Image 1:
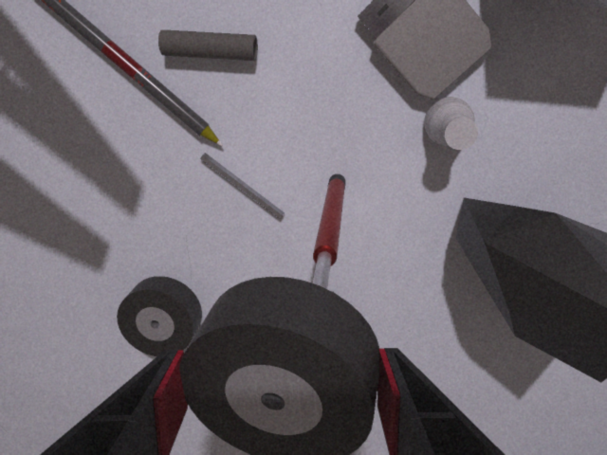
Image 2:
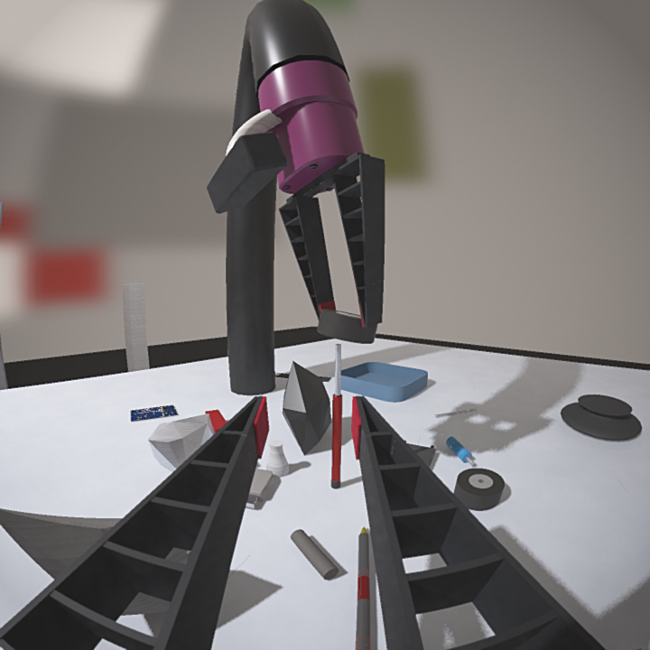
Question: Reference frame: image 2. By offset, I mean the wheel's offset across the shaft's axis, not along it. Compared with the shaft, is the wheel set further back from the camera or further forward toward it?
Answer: Further forward
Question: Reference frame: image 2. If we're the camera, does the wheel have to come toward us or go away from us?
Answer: away from us
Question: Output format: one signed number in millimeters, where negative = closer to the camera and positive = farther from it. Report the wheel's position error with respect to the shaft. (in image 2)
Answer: -1.8
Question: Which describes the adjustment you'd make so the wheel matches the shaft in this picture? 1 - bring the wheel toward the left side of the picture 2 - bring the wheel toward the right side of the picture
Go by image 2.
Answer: 1
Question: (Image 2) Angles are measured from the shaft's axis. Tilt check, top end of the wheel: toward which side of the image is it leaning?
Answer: Right
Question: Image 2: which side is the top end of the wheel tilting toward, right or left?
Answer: right
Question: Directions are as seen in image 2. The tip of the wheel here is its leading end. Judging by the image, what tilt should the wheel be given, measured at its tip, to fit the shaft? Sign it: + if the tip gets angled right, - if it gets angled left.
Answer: 11°
